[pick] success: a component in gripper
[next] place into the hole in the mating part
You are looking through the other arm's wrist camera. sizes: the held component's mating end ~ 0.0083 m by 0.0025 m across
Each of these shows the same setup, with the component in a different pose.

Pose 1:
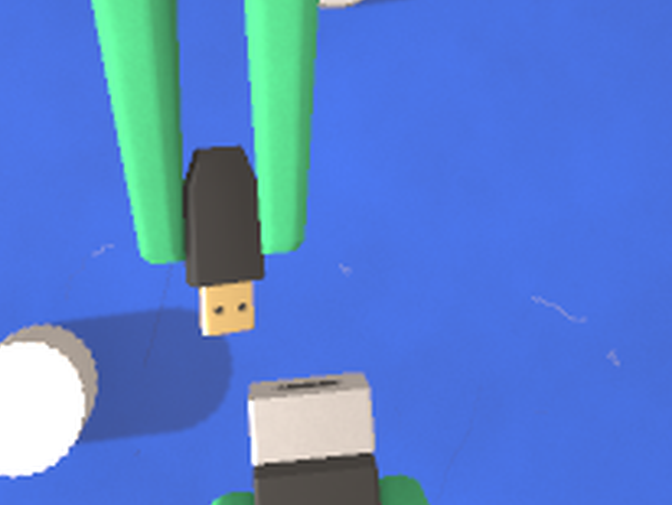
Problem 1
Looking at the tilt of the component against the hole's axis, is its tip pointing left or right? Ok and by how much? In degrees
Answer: 0°
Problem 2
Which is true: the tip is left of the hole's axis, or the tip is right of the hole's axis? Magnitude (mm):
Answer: left, 11.1 mm
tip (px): (228, 332)
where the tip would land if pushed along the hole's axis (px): (232, 389)
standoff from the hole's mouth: 7.9 mm

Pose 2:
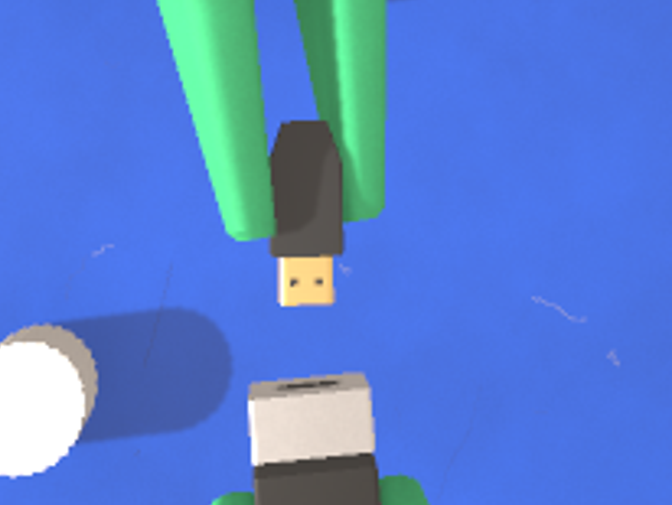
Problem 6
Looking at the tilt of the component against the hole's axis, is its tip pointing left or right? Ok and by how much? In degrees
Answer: left, 4°
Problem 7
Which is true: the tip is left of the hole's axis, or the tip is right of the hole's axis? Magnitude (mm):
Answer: right, 0.8 mm
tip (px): (306, 304)
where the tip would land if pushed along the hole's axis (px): (312, 382)
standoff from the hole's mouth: 10.8 mm

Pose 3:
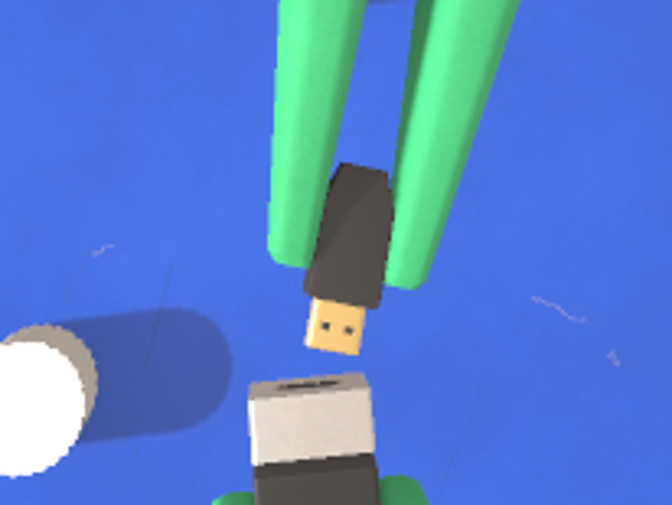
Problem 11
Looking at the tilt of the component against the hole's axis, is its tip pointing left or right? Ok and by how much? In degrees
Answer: left, 16°
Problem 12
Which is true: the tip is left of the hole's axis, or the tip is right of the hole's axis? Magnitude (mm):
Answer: right, 3.9 mm
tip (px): (331, 350)
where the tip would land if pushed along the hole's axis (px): (333, 380)
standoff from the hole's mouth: 4.1 mm

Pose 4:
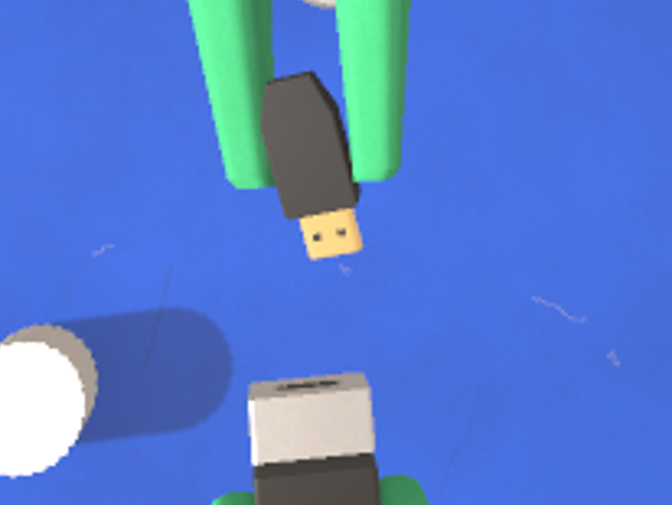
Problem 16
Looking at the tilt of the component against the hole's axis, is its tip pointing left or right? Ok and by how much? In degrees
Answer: right, 10°
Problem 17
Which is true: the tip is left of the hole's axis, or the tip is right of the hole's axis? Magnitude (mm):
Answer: right, 5.9 mm
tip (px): (336, 252)
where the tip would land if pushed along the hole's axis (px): (348, 386)
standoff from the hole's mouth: 18.1 mm

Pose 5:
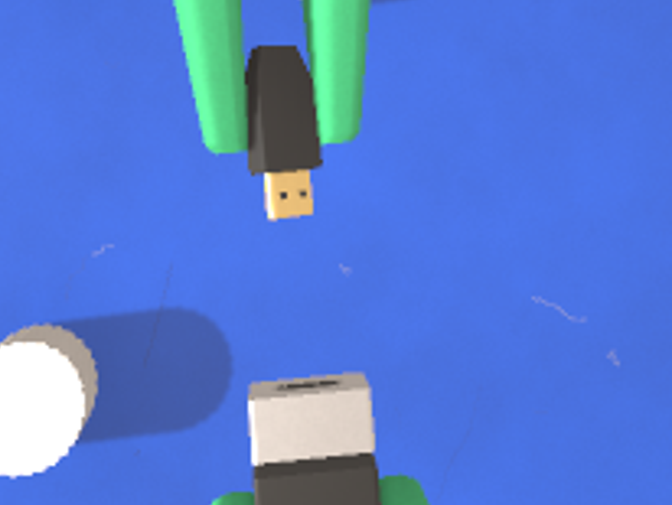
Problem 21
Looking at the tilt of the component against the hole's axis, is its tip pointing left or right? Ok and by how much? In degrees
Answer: right, 1°
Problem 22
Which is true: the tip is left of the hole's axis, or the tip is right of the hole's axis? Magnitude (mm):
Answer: left, 0.6 mm
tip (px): (291, 216)
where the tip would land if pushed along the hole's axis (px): (303, 379)
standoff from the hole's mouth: 23.5 mm

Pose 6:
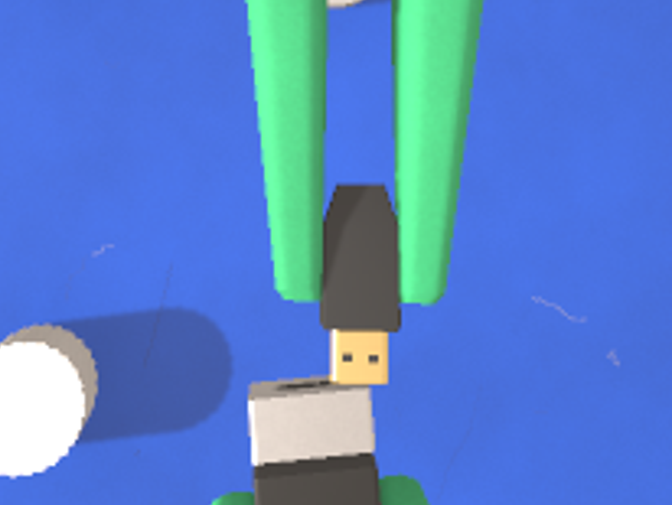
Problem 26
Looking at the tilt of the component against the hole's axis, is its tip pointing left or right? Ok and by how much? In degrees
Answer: left, 6°
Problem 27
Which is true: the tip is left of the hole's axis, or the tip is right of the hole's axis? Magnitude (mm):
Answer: right, 7.4 mm
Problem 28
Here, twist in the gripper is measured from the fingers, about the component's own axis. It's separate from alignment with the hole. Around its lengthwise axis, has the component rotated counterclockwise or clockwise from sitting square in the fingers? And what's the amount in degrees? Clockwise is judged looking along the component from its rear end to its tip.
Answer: 0°
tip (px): (359, 383)
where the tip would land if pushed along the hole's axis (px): (359, 387)
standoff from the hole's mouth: 0.6 mm

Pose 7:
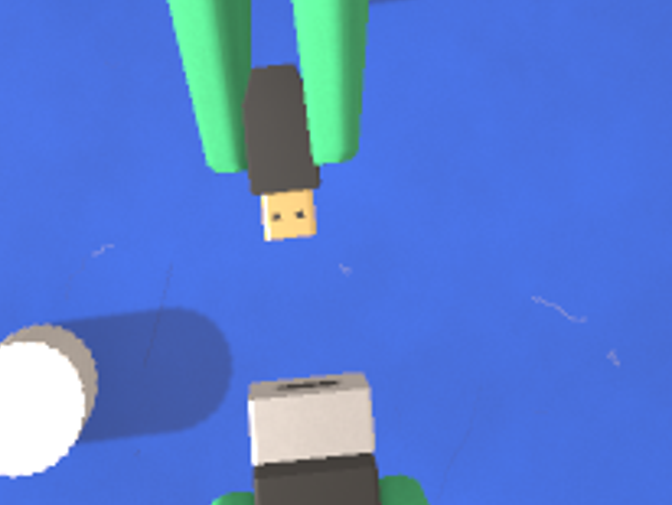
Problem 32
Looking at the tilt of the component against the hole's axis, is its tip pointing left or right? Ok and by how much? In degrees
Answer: right, 2°
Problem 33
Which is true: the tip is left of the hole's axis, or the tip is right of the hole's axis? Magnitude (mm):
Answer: left, 0.8 mm
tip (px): (291, 237)
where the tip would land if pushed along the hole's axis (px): (301, 378)
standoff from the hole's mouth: 20.4 mm

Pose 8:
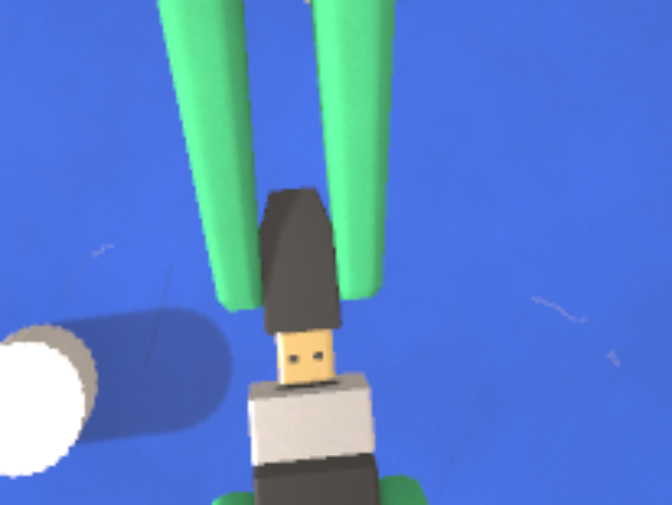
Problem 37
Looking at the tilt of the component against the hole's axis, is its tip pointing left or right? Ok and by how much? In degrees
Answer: 0°
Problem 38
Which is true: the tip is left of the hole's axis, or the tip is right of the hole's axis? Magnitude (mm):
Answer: 0.0 mm
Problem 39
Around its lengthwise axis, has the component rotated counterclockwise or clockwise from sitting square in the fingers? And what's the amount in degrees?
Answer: 0°
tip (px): (307, 380)
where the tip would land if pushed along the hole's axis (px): (307, 385)
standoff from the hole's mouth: 0.6 mm
